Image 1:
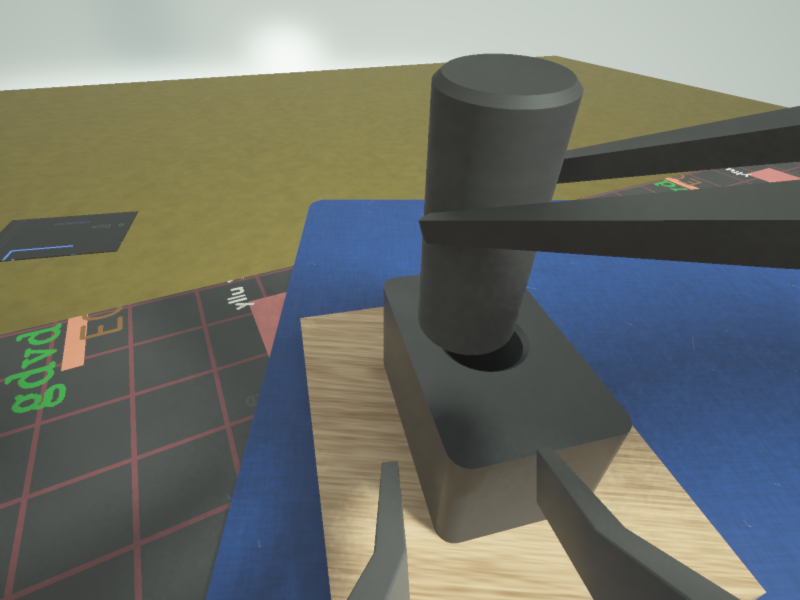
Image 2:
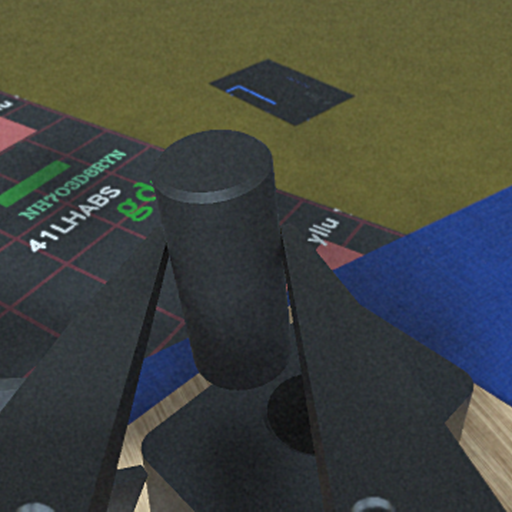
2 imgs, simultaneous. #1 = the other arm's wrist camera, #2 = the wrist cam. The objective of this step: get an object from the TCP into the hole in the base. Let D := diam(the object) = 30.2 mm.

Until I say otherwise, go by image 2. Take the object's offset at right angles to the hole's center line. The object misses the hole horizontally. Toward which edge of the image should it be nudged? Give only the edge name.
right
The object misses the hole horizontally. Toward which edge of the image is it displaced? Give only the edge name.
left
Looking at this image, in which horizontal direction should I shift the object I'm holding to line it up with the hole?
To the right.
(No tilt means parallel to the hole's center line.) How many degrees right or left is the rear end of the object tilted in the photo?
6° left.
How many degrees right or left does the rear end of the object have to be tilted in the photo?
6° right.
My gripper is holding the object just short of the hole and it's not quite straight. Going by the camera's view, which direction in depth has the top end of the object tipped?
Toward the camera
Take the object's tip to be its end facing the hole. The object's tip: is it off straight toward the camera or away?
Away, by 3°.
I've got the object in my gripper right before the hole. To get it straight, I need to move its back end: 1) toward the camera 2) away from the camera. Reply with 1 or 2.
2
